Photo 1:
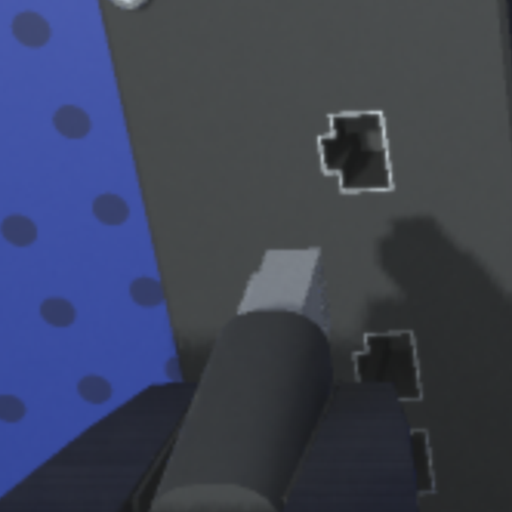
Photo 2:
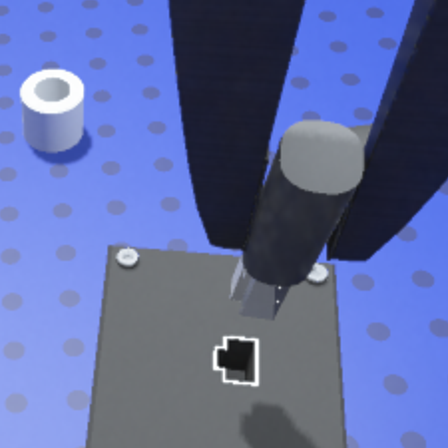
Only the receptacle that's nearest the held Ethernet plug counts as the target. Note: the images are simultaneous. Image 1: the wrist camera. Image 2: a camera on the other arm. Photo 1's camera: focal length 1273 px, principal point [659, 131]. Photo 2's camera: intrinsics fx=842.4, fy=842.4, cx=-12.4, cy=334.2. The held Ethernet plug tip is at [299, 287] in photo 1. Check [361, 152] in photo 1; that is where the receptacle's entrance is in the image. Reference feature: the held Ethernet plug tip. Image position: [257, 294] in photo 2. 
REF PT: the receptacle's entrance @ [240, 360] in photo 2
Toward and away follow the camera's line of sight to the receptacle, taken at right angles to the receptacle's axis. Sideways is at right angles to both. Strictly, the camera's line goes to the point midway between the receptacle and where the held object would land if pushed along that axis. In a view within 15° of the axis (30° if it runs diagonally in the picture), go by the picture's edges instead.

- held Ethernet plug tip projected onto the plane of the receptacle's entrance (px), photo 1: [350, 179]
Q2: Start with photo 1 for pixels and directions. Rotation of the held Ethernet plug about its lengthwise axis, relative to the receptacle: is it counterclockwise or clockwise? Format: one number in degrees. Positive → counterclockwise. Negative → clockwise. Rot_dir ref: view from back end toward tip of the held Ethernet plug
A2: -2.7
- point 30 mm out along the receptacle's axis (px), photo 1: [318, 244]
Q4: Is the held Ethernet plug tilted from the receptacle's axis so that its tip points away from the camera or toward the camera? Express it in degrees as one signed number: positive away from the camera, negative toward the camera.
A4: -3.2
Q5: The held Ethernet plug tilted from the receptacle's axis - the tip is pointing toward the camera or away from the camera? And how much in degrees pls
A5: toward, 3.2°
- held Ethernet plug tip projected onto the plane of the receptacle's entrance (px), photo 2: [230, 374]
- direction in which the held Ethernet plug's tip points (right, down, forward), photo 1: [-0.07, -0.45, 0.89]
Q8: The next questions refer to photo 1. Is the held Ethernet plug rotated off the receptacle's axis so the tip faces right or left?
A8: left
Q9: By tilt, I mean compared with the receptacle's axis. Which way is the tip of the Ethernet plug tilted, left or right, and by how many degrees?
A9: Left, 4.2 degrees
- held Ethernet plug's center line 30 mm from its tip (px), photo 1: [249, 445]
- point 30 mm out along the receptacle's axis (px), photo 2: [265, 287]
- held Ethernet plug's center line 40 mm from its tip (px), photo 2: [314, 171]
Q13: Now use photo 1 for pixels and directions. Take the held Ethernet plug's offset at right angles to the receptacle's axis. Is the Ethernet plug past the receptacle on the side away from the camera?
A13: Yes
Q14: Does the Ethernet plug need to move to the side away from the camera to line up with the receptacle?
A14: No
